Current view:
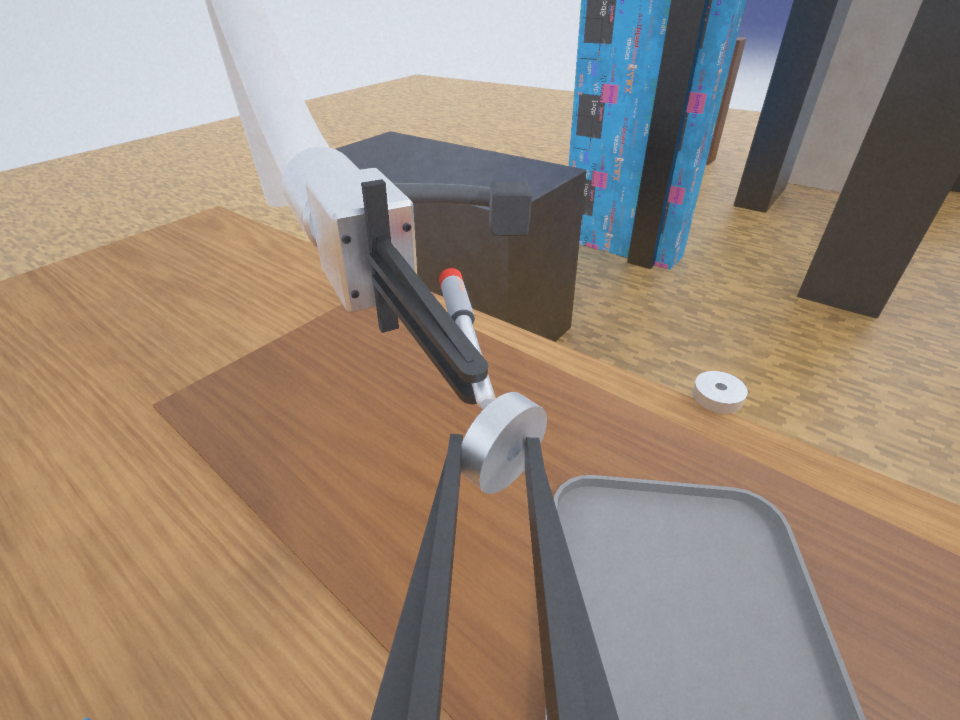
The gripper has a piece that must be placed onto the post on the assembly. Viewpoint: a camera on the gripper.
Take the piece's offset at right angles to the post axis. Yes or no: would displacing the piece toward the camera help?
No

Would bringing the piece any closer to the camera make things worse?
Yes

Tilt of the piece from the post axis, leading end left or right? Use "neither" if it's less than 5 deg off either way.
left
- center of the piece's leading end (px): (493,434)
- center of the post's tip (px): (487,403)
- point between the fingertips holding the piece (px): (493,443)
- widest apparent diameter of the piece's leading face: 99 px
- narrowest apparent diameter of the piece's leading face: 44 px
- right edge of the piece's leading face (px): (524,402)
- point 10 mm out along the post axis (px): (492,422)
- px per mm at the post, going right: 2.6
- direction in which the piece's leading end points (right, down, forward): [-0.72, -0.44, 0.54]

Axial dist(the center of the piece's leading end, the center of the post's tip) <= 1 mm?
no
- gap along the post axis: 18 mm
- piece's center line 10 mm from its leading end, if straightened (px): (499,456)
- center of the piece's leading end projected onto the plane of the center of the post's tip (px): (482,399)
